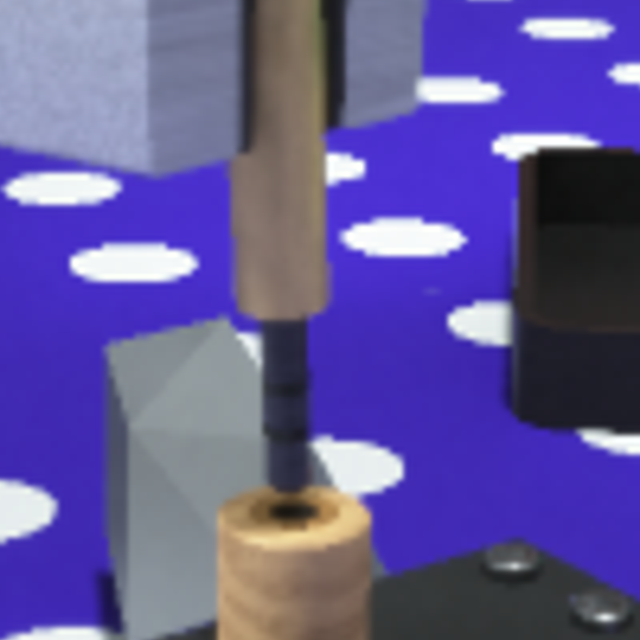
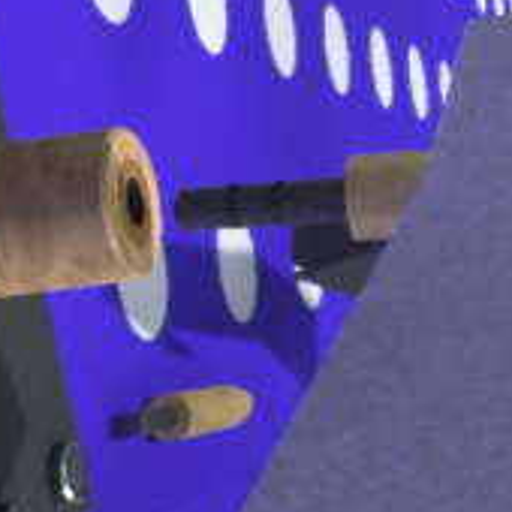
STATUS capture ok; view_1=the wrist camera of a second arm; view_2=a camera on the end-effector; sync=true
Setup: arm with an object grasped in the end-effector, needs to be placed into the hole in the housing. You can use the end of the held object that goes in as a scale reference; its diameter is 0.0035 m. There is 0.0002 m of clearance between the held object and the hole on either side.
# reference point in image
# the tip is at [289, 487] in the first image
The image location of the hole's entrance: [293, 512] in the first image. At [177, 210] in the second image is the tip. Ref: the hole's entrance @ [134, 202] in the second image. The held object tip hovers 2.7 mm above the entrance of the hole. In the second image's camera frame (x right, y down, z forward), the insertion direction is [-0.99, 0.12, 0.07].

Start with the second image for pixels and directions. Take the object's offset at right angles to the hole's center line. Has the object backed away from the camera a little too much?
Yes
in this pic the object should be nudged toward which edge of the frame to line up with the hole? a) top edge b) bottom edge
a
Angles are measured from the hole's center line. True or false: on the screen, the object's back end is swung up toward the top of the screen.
False
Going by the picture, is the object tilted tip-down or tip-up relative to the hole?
tip-up
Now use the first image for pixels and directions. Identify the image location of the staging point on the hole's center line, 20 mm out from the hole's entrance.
[294, 244]
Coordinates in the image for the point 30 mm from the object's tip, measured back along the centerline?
[272, 65]
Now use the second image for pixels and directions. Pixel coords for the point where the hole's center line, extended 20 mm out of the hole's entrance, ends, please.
[386, 170]
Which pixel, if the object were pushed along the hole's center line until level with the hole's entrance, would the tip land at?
[144, 214]
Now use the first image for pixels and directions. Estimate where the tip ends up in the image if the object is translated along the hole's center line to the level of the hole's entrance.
[289, 522]
